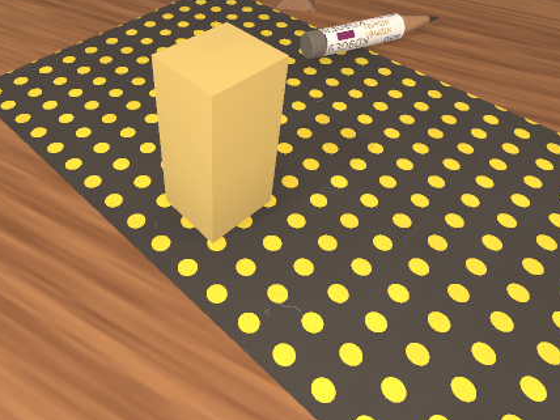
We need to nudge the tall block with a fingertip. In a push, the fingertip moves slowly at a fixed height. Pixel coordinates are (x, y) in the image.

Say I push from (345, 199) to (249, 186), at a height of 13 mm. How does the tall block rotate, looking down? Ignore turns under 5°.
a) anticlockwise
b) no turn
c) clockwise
a
